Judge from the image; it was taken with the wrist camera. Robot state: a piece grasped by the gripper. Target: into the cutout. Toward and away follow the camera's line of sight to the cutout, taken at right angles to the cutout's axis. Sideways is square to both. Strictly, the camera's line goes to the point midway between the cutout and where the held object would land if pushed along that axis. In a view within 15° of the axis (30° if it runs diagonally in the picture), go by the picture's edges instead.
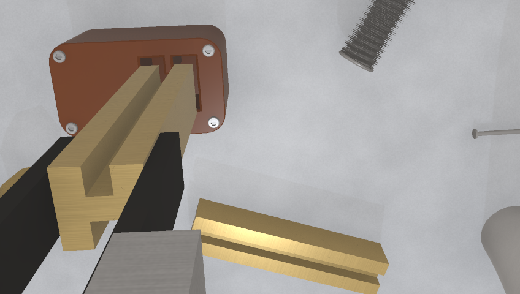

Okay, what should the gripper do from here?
It's lined up and straight, so push it straight in.
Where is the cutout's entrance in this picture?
(170, 84)
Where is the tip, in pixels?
(169, 90)
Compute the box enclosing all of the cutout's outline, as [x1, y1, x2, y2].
[140, 56, 199, 111]
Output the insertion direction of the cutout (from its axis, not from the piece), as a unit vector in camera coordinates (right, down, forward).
[-0.02, -0.36, 0.93]
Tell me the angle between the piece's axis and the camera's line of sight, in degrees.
17
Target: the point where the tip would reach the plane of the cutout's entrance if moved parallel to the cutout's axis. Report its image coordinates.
(171, 85)
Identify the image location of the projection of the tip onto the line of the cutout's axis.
(167, 89)
